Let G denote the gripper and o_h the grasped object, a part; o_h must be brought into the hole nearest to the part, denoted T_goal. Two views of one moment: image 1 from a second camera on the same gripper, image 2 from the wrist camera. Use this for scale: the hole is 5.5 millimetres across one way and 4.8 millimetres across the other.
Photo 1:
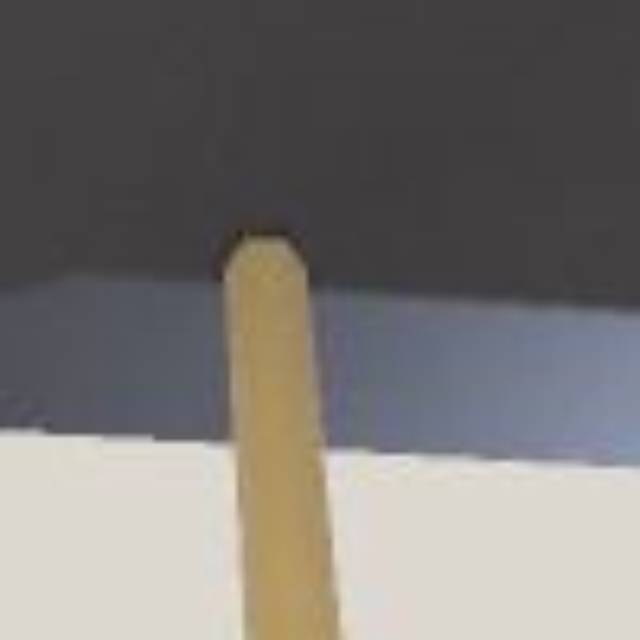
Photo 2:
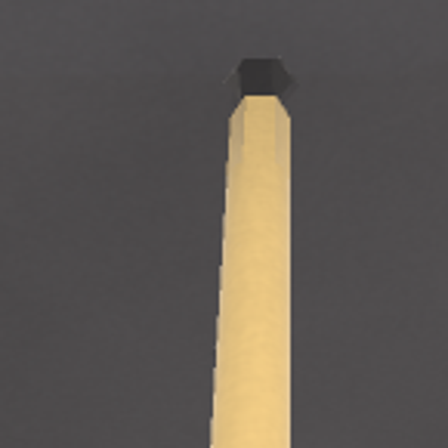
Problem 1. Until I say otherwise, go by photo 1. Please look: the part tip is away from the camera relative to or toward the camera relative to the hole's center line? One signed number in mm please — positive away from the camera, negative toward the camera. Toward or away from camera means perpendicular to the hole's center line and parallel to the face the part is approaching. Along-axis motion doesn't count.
-0.9
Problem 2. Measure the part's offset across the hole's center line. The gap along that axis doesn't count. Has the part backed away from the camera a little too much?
No
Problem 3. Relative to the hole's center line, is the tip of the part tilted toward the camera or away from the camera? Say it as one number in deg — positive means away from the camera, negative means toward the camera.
-9
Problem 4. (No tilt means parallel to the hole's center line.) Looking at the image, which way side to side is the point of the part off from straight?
Left
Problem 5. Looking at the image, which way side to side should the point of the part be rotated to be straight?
Right
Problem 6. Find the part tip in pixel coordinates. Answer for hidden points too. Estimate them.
(264, 268)
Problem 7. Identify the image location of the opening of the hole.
(264, 268)
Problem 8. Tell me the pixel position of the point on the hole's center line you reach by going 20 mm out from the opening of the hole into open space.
(245, 382)
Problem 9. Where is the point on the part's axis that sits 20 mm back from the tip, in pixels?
(278, 441)
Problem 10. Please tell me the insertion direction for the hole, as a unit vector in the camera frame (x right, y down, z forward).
[0.08, -0.49, 0.87]
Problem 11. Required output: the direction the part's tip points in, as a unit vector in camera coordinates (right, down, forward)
[-0.01, -0.63, 0.78]
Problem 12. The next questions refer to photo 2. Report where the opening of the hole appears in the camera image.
(259, 85)
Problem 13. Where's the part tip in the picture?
(260, 115)
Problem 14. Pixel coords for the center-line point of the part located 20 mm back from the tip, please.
(256, 263)
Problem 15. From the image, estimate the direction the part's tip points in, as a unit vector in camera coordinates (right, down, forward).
[0.00, -0.48, 0.88]
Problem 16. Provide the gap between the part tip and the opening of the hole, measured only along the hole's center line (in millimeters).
2.8
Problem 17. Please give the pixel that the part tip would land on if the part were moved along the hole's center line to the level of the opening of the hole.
(257, 93)
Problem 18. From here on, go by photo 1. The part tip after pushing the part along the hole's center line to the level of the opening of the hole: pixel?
(267, 253)
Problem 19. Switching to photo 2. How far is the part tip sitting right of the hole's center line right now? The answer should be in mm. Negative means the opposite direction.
-0.3
